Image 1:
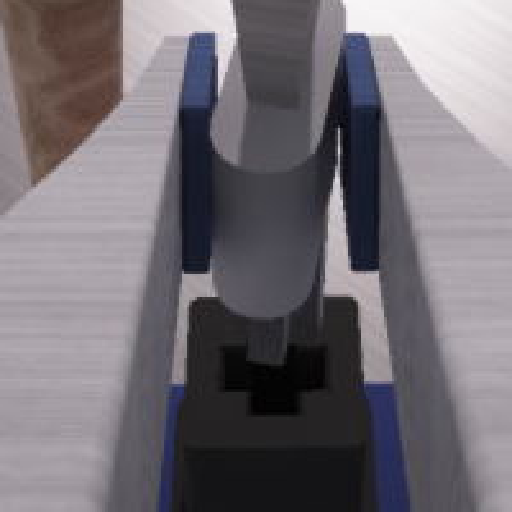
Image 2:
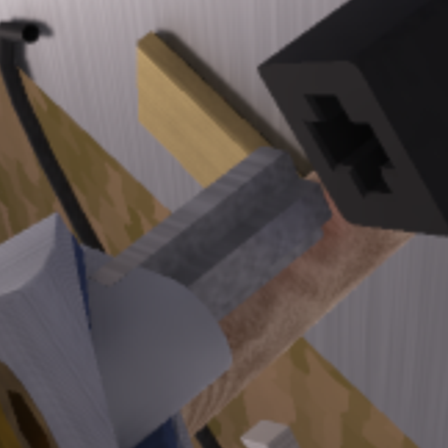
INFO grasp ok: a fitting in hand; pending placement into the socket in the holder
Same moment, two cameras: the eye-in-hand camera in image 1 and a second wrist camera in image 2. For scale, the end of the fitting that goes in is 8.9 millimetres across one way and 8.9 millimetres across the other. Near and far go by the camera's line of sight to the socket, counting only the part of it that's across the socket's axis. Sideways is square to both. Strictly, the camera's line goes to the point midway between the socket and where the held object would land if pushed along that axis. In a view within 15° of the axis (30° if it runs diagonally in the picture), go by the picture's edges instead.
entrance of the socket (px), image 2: (349, 147)
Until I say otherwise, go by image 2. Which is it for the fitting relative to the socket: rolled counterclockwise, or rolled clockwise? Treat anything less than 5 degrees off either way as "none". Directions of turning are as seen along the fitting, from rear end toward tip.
clockwise
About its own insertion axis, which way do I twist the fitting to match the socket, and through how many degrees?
Counterclockwise, through 11 degrees.
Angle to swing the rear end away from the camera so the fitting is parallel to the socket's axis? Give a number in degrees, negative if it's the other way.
4
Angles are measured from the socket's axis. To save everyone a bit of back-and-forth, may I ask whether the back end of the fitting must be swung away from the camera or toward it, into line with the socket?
Away
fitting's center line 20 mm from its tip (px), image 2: (121, 325)
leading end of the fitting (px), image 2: (294, 189)
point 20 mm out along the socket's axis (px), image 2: (175, 280)
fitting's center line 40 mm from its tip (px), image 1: (282, 39)
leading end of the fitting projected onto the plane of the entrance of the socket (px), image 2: (349, 147)
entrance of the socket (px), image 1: (274, 368)
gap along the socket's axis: 0.65 cm
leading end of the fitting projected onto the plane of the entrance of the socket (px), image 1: (274, 367)
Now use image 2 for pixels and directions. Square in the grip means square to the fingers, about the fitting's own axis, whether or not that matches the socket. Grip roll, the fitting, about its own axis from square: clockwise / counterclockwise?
clockwise
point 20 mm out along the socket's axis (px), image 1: (274, 232)
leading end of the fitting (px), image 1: (274, 325)
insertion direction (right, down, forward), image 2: [0.78, -0.53, 0.33]
